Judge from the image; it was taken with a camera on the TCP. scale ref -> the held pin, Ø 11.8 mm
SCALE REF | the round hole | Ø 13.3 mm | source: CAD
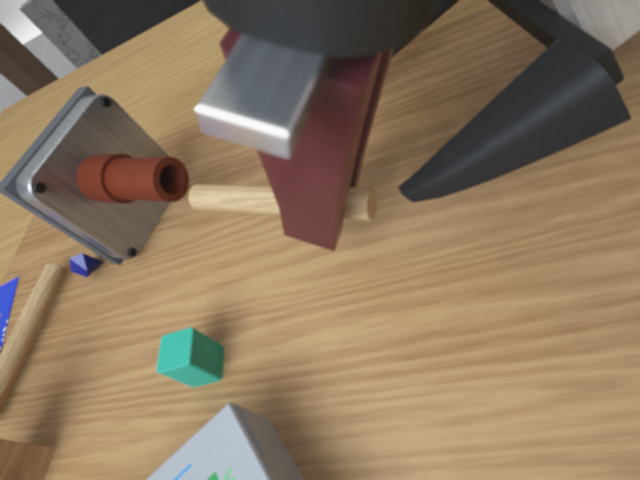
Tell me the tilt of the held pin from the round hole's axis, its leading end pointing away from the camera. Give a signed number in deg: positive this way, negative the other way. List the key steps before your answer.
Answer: Leading end at (197, 196)
50 mm back along its center line: (288, 200)
If it were straight, that would be at (286, 200)
The difference has a component of 1.7 px farther from the camera
At about 1.41 px/mm, that's 1.7 / 1.41 = 1.2 mm
Its tail end leans asin(1.2 / 50) = 1° that way, so its leading end points closer to the camera
Answer: -1
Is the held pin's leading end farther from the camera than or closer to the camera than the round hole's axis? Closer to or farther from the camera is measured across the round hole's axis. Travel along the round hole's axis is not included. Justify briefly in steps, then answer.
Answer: Leading end at (197, 196), round hole at (171, 179)
Gap along the axis ≈ 6.3 mm
Pushed straight in, it lands at (187, 196)
Its miss has a component of 15.8 px farther from the camera
Scale that way ≈ 1.73 px/mm
Offset = 15.8 / 1.73 = 9.1 mm
Answer: Farther
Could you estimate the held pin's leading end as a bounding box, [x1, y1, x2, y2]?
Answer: [188, 185, 205, 208]
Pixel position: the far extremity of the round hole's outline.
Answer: (183, 180)
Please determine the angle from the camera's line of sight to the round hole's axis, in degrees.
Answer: 40°
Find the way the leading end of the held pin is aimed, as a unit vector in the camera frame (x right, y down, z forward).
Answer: [-0.88, -0.08, 0.47]
